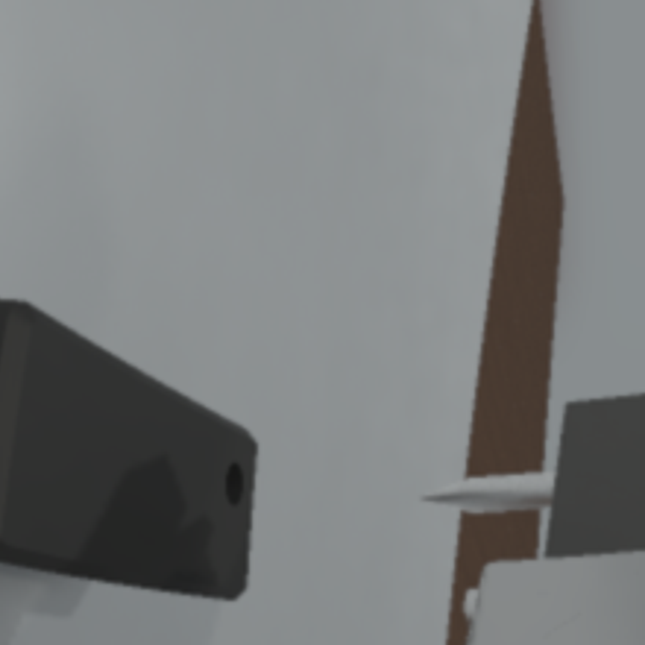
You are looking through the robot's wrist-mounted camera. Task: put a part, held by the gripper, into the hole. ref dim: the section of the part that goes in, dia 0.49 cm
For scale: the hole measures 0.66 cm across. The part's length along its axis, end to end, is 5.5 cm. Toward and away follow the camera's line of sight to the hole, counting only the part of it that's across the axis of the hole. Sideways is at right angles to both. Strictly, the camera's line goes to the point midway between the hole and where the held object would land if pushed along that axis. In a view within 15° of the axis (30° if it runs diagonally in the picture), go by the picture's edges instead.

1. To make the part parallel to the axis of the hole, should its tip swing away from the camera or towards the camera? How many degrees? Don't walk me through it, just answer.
6 degrees towards
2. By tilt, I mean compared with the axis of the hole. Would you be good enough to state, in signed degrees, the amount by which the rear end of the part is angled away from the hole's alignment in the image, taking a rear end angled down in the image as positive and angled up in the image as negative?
-5°
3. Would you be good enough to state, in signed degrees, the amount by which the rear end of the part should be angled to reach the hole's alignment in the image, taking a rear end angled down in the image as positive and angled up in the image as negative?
+5°
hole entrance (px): [234, 484]
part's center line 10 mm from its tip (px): [490, 494]
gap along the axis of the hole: 28.3 mm
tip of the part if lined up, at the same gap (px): [420, 496]
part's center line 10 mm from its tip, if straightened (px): [492, 500]
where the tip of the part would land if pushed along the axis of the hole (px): [236, 485]
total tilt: 8 degrees
